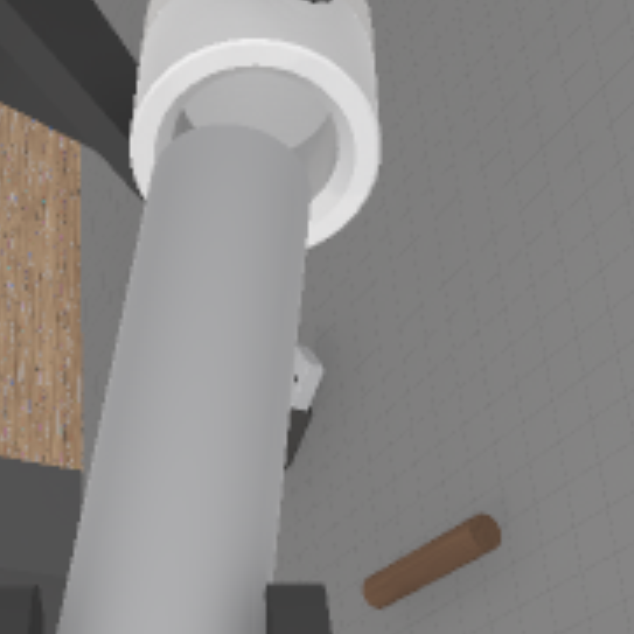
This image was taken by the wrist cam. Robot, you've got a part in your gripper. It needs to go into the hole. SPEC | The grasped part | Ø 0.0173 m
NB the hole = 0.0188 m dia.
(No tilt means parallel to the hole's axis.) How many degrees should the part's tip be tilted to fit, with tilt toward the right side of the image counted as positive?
-4.2°

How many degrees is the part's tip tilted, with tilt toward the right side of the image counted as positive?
4.2°

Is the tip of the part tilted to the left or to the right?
The tip is tilted to the right.

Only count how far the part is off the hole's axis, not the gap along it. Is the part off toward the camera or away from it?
toward

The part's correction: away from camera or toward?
Away from the camera.

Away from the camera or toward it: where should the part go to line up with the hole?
Away from it

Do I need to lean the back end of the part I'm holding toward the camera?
Yes.

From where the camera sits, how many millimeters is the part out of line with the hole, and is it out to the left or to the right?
2.5 mm, to the left

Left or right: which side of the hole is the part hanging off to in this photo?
left

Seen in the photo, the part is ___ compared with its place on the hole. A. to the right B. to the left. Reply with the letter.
B
